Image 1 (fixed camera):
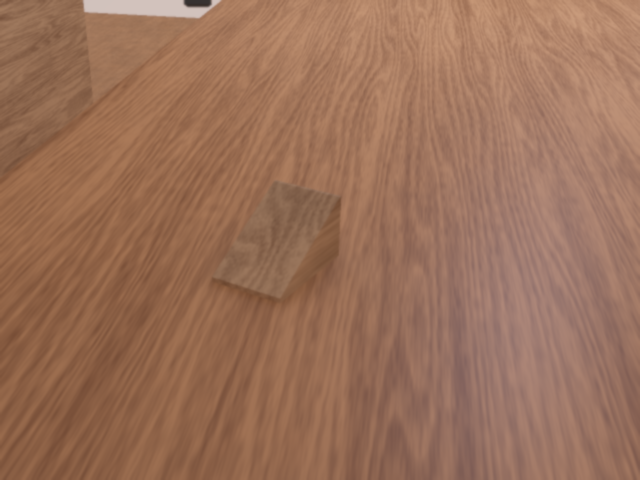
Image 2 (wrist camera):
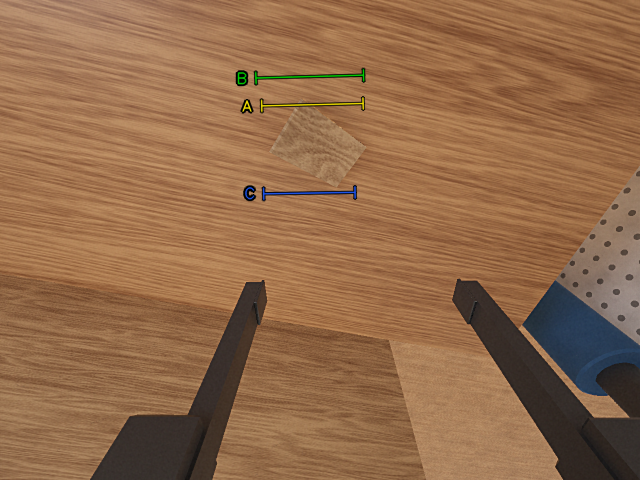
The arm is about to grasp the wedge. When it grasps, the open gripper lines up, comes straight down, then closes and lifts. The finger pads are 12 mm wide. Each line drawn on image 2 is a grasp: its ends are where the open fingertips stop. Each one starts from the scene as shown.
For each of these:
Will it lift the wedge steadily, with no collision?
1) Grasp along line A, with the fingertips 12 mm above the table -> No
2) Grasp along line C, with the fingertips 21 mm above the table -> No
